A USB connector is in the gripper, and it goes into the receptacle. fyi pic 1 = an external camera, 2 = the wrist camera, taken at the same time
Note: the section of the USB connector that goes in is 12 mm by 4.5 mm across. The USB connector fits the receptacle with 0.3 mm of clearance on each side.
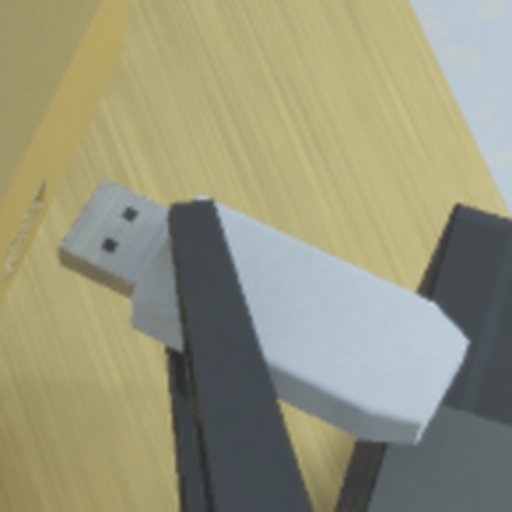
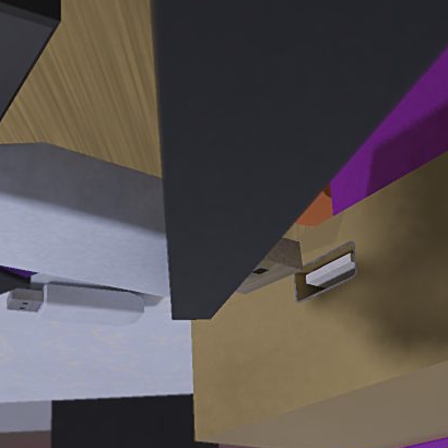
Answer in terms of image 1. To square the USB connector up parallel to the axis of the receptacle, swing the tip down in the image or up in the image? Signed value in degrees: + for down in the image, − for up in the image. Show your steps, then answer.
Tip at (80, 221)
50 mm back along its center line: (435, 389)
If it were straight, that would be at (449, 360)
The difference has a component of 32.5 px down in the image
At about 8.15 px/mm, that's 32.5 / 8.15 = 4.0 mm
Its tail end leans asin(4.0 / 50) = 5° that way, so its tip points up in the image
Final answer: +5

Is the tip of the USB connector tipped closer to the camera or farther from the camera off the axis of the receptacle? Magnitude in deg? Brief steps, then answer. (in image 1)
If it were straight, the USB connector would be seen about 81° from end-on
It's seen about 74° from end-on
Its tail end leans 81 - 74 = 7° closer to the camera, so its tip points farther from the camera
Final answer: farther, 7°

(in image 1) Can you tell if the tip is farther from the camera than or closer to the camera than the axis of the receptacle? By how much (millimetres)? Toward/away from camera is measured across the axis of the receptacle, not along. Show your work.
Image 1: tip at (80, 221), receptacle at (24, 229)
Image 2: tip at (272, 269), receptacle at (324, 273)
Let g be the gap along the axis, d the offset away from image 1's camera, and s the offset downward in image 1
s ≈ -3.5 mm
In image 1 it looks 6.4 mm out along the axis: 0.98 g + 0.18 d = 6.4
In image 2 it looks 1.3 mm across the axis (down is positive): -0.51 d - 0.86 s = 1.3
Solving: g = 5.9 mm, d = 3.4 mm
Final answer: farther, 3.4 mm
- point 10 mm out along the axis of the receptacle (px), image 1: (97, 257)
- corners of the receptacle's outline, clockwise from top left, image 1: (44, 180), (42, 201), (4, 278), (5, 258)
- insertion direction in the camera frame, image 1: [-0.92, -0.37, 0.14]
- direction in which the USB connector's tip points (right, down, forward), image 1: [-0.86, -0.45, 0.25]
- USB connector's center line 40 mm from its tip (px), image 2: (44, 213)
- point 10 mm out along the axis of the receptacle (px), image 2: (271, 260)
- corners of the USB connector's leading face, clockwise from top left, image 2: (242, 267), (300, 241), (304, 270), (245, 295)
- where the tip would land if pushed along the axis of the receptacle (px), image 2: (302, 276)
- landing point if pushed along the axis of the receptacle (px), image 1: (38, 205)

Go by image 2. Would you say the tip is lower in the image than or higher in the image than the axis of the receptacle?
lower
